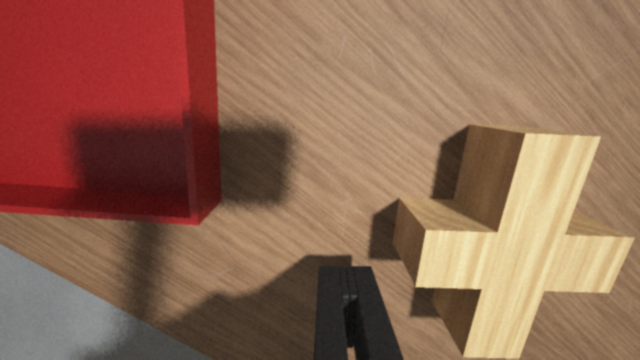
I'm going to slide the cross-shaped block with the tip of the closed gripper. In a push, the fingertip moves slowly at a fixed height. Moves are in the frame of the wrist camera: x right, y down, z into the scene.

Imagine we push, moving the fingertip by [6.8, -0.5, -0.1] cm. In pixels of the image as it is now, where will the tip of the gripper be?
[524, 279]

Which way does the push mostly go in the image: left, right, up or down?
right

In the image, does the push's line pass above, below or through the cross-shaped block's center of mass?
Below it

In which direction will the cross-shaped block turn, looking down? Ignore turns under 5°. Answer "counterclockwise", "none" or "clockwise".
counterclockwise

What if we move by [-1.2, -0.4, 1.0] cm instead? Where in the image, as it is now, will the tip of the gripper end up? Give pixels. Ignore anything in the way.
[313, 272]
